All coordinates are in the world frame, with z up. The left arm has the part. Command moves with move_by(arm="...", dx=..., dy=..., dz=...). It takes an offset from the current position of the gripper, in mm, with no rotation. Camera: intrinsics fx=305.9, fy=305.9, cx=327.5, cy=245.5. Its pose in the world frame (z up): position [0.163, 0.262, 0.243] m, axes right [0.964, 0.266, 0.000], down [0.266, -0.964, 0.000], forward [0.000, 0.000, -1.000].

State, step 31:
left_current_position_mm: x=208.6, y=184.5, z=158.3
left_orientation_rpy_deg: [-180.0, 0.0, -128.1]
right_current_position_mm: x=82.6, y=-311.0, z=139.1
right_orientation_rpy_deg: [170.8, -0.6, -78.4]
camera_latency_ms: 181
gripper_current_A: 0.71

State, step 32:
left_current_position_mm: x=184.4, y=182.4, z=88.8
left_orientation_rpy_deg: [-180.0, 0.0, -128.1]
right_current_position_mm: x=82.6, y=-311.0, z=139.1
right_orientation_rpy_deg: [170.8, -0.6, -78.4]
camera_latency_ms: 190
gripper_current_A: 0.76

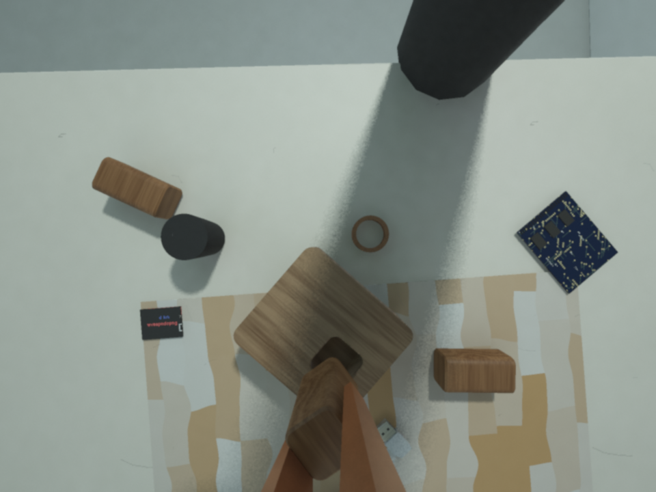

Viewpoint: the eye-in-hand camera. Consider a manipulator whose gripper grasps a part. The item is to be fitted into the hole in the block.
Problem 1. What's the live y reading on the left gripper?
182.4

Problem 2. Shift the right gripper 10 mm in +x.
move_by(arm="right", dx=10.0, dy=0.0, dz=0.0)

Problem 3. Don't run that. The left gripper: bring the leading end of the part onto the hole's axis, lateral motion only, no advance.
move_by(arm="left", dx=3.1, dy=5.8, dz=0.0)
